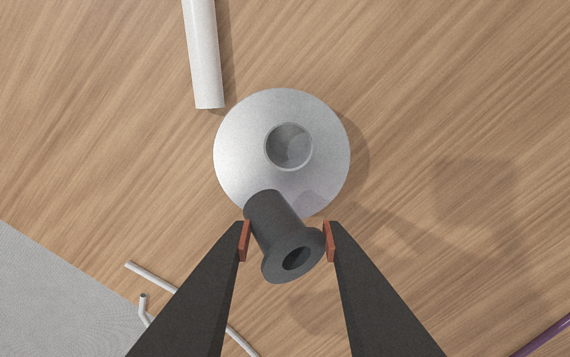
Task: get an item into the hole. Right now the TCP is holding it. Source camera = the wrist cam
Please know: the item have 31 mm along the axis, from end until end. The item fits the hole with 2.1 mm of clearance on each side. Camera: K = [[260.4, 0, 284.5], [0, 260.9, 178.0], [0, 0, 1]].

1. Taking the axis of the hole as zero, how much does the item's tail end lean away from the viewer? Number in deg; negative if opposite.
14

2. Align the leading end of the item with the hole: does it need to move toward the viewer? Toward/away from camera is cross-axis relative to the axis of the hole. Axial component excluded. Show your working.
Leading end at [263, 207], hole at [288, 147]
Gap along the axis ≈ 29.1 mm
Pushed straight in, it lands at [268, 184]
Its miss has a component of 39.6 px away from the viewer
Scale that way ≈ 1.77 px/mm
Offset = 39.6 / 1.77 = 22.4 mm
Answer: yes

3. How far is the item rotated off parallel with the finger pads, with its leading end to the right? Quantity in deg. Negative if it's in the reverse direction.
-27

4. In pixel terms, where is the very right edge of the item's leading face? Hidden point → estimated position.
[283, 203]

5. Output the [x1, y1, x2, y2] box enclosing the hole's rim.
[265, 124, 311, 169]

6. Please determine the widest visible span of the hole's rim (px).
46 px

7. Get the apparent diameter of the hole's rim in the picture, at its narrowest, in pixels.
45 px

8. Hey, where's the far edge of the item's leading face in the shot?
[259, 224]

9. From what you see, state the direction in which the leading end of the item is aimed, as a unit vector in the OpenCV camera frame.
[-0.45, -0.54, 0.71]
